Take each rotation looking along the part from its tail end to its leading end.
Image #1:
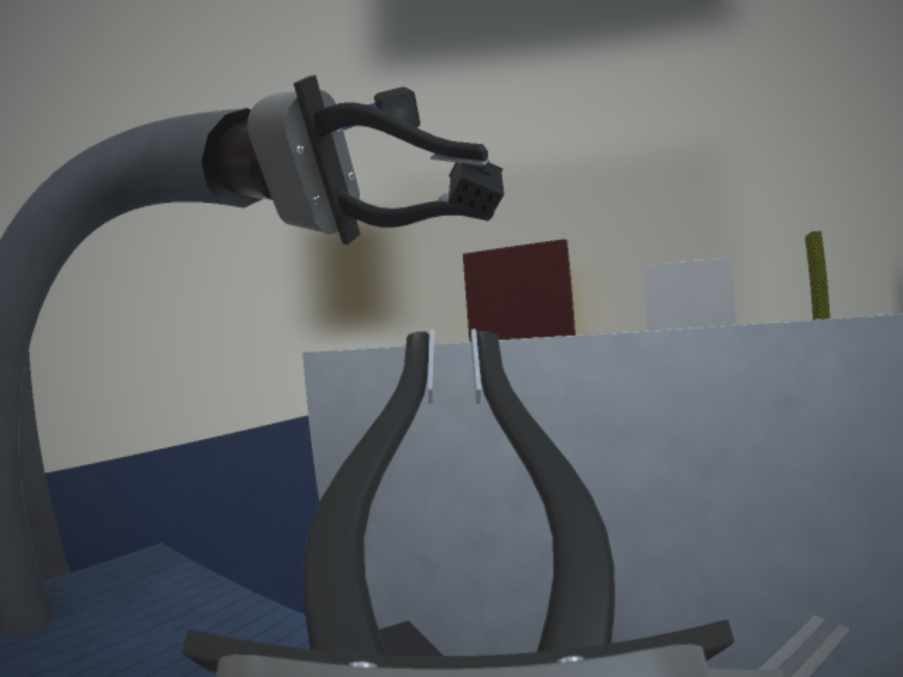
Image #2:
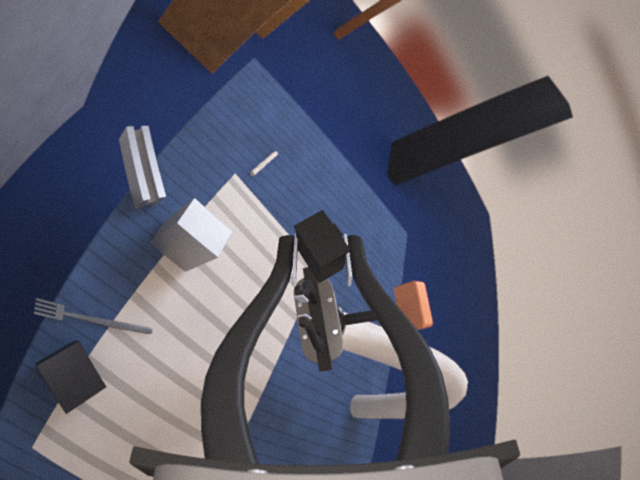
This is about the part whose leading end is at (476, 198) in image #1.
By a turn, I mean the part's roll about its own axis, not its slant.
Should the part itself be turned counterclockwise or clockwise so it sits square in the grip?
clockwise
